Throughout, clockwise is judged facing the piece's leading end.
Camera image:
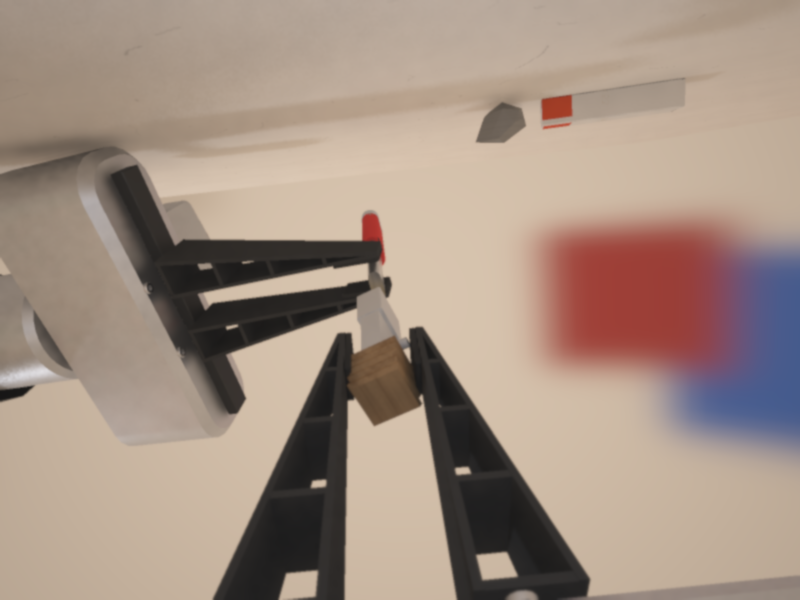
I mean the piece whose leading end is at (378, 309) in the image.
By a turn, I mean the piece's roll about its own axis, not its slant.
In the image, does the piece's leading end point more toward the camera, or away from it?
away
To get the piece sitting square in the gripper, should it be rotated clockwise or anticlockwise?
anticlockwise
